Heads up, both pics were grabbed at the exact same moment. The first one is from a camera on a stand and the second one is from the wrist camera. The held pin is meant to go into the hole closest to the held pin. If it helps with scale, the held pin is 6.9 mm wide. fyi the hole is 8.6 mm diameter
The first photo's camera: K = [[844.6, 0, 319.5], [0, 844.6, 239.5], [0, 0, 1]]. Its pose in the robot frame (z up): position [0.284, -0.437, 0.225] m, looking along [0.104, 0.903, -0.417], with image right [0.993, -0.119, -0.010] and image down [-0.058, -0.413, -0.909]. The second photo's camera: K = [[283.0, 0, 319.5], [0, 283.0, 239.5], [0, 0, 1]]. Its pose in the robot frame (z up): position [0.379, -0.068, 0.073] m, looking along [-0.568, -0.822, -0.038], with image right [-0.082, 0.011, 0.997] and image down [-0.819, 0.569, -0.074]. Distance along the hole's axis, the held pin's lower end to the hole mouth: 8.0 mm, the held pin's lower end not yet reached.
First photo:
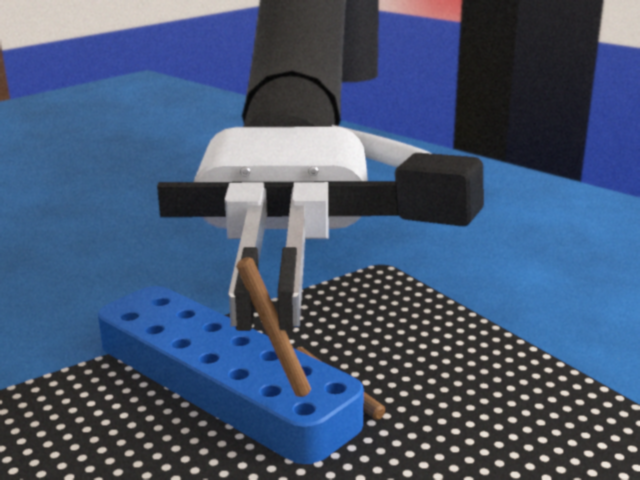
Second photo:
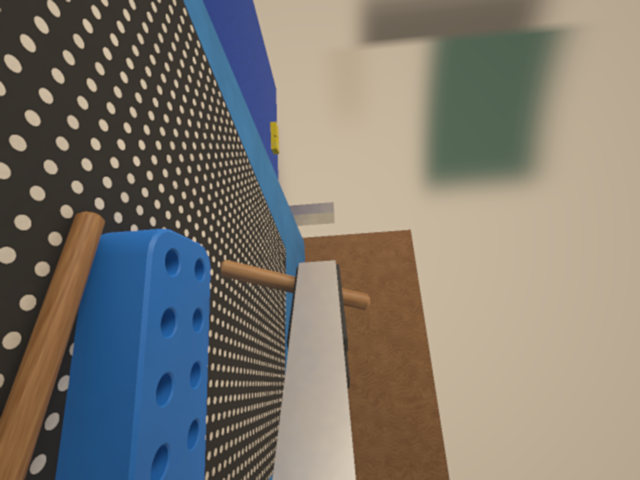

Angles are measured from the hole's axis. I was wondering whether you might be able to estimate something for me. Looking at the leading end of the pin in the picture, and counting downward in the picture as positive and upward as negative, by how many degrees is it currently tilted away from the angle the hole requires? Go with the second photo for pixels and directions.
-18°

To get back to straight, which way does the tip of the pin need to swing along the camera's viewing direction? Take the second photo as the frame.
Away from the camera

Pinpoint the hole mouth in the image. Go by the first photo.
x=304, y=408

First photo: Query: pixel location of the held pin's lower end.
x=303, y=393

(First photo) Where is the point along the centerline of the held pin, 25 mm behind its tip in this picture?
x=280, y=342

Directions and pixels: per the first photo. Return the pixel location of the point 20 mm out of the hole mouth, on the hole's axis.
x=303, y=366

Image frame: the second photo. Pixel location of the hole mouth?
x=200, y=270

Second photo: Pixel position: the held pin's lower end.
x=220, y=267

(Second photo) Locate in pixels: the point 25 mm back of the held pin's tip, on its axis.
x=281, y=282

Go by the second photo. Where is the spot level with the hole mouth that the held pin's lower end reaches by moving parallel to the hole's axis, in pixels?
x=201, y=268

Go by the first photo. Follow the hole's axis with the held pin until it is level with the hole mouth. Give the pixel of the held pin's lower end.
x=304, y=409

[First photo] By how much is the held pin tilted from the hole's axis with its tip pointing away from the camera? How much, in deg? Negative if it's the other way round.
-2
